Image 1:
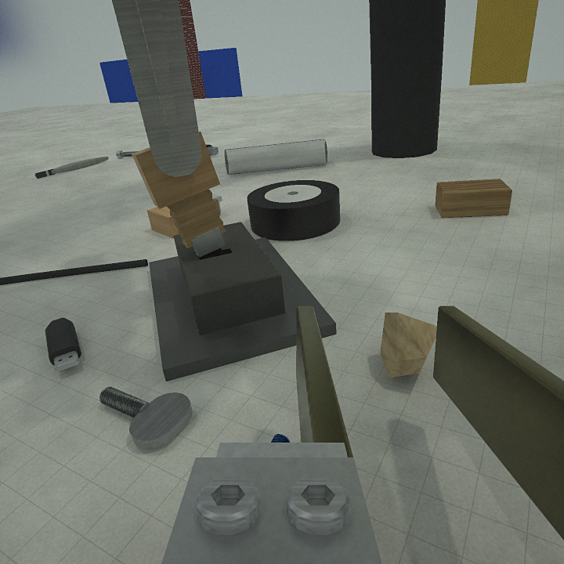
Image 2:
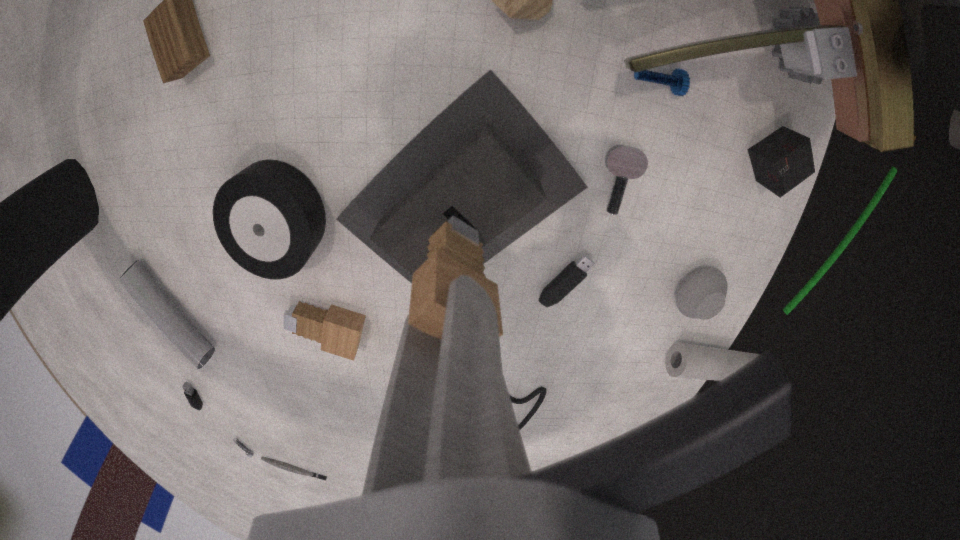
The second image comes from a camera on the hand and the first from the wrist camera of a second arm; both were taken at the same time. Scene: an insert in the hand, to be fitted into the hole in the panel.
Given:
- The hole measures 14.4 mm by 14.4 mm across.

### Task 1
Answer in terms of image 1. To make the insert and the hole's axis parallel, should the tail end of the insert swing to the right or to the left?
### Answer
Right
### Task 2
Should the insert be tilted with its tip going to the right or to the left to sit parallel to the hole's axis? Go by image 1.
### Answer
Left
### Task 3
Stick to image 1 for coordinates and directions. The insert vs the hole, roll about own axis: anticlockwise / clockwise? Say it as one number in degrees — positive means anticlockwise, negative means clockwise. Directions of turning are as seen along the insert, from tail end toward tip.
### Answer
7.4
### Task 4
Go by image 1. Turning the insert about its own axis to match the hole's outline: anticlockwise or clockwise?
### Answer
Clockwise
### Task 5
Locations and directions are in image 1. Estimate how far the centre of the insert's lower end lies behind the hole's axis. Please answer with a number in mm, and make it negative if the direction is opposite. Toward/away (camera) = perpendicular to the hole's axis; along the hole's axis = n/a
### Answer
-0.8
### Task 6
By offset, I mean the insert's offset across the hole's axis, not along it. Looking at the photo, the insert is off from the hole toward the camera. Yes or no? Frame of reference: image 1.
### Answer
Yes
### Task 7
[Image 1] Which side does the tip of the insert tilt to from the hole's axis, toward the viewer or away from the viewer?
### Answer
Toward
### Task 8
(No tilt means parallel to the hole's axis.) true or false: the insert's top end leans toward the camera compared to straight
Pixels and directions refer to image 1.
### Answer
false
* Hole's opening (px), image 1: (213, 250)
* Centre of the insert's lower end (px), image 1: (208, 248)
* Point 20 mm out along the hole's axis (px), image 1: (205, 207)
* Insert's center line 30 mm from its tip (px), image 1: (182, 183)
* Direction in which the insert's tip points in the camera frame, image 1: [0.29, 0.86, 0.43]
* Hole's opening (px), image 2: (451, 228)
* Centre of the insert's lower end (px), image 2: (455, 232)
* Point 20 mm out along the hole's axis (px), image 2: (447, 255)
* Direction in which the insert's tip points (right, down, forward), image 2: [-0.05, -0.71, 0.70]
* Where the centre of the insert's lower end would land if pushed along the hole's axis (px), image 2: (456, 230)
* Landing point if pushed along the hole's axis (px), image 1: (209, 251)
